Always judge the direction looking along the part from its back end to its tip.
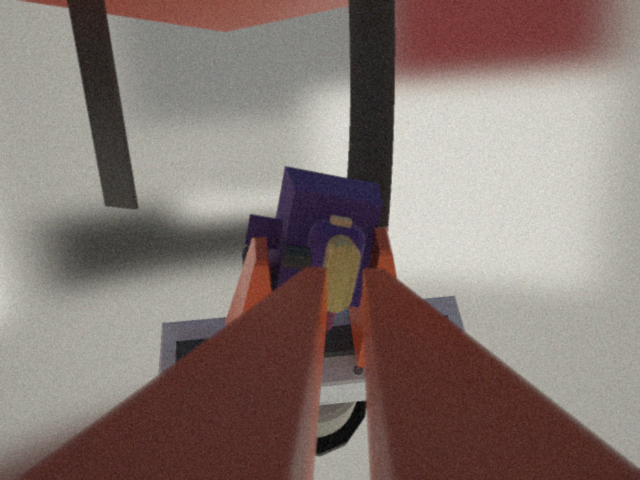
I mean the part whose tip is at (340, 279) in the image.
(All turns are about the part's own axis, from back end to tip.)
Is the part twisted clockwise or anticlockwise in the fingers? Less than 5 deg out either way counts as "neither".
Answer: Anticlockwise
